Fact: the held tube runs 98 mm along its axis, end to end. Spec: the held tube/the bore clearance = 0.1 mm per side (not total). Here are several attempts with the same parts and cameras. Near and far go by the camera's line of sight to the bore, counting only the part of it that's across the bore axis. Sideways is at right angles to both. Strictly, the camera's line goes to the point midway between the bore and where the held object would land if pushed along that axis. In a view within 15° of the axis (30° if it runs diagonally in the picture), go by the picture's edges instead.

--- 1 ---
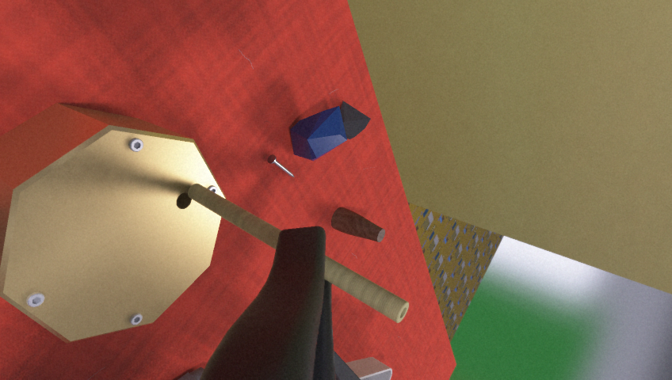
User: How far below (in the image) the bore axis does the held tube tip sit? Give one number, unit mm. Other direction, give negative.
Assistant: -5.5
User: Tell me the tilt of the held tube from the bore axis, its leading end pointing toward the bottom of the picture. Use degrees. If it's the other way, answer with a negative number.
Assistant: -3
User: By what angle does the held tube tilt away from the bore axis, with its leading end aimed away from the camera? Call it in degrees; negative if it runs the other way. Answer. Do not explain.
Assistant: -4
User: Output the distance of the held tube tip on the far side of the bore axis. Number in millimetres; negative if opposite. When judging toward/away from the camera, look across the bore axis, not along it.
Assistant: +2.0
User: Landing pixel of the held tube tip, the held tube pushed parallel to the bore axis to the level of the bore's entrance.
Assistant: [194, 190]
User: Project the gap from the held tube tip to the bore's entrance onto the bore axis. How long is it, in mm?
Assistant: 0.5 mm

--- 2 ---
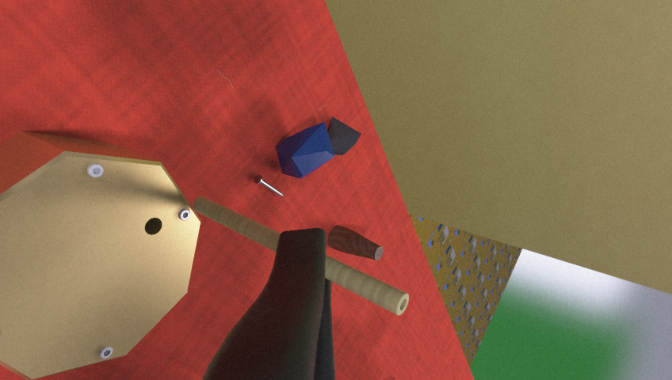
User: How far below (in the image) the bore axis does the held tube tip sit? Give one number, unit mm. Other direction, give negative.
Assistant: -15.9
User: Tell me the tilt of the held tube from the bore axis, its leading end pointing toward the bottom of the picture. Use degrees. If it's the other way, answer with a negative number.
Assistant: -2
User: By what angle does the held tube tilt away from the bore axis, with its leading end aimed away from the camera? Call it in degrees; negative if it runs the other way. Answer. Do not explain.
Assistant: -2
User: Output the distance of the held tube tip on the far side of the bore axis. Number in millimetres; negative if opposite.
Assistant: +13.1
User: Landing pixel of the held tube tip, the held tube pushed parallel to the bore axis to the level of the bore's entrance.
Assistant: [198, 203]
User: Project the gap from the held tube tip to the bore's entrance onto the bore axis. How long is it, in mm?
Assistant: 1.2 mm

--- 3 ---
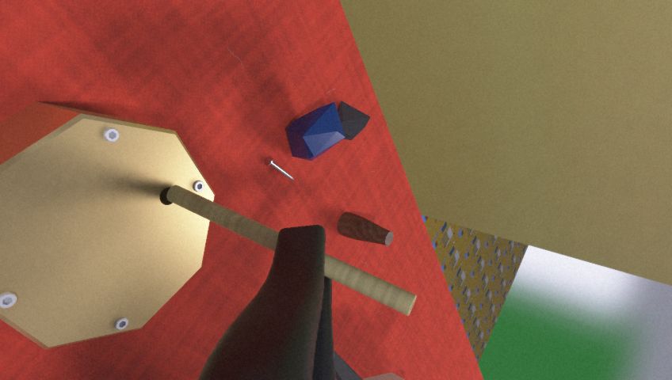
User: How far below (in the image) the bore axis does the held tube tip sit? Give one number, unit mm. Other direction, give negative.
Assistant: -1.9
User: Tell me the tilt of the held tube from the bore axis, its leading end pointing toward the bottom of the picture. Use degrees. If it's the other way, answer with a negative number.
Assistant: -2
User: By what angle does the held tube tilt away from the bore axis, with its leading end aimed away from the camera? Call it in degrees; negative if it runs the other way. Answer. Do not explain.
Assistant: -18
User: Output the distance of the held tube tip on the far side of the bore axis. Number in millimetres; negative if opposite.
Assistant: +0.8
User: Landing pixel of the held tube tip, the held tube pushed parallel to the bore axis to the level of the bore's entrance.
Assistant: [172, 192]
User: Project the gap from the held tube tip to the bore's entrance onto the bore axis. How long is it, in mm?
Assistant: 1.2 mm

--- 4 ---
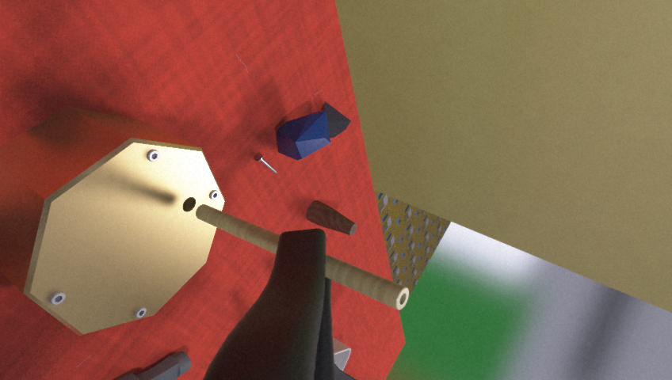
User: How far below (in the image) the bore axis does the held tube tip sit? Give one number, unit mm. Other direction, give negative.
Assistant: 0.0
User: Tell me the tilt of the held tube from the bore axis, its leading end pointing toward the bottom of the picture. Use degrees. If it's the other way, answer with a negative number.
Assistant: +4
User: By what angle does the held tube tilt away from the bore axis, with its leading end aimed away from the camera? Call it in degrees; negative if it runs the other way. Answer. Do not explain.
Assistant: +11
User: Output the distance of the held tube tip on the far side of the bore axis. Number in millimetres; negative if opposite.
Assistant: +0.1
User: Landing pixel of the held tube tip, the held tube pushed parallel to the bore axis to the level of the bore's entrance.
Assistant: [189, 204]
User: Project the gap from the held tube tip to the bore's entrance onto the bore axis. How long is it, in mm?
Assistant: 8.4 mm

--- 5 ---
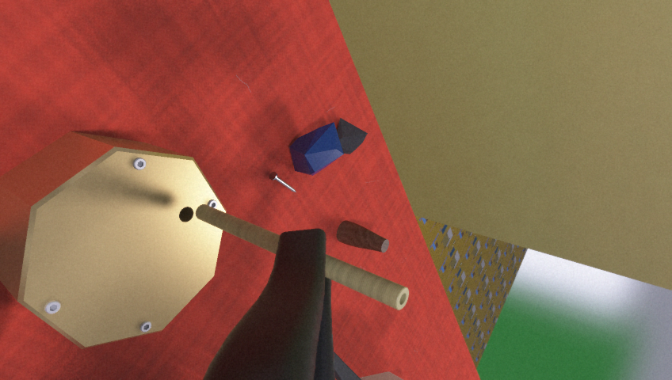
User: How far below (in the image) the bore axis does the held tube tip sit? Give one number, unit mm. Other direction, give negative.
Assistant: -3.8
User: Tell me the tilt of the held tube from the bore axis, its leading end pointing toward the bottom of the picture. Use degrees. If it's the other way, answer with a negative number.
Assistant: 0
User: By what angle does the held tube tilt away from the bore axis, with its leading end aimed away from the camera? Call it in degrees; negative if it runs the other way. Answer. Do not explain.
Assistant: 0
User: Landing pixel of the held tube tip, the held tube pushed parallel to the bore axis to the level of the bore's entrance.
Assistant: [189, 206]
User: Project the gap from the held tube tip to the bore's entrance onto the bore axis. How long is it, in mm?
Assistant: 9.9 mm
